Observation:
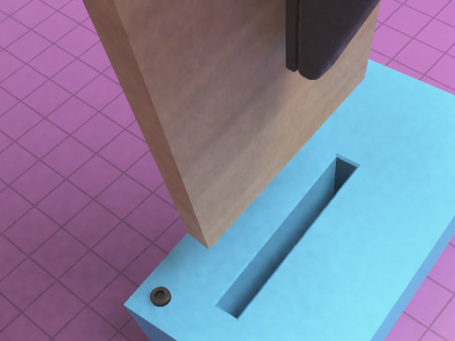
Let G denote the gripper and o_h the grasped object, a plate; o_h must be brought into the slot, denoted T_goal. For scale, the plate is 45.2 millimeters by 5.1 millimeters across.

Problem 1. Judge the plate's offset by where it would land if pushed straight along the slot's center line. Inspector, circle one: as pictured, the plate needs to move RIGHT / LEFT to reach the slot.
Right
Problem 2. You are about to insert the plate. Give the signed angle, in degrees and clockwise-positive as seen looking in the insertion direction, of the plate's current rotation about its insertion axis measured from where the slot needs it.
+5°
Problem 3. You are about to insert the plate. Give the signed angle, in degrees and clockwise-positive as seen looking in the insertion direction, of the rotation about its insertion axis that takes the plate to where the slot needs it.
-5°
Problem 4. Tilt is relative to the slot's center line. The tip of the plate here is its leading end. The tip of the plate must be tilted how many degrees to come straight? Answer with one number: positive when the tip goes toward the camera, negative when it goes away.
+10°
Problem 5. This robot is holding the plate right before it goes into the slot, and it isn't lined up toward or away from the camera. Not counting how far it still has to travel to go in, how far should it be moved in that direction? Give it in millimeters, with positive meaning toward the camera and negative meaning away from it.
+4.7 mm
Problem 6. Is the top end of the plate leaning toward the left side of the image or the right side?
Right side
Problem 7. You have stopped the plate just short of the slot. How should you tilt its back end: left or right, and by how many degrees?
Left, 2°
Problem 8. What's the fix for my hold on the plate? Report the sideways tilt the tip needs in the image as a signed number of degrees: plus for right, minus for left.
2°
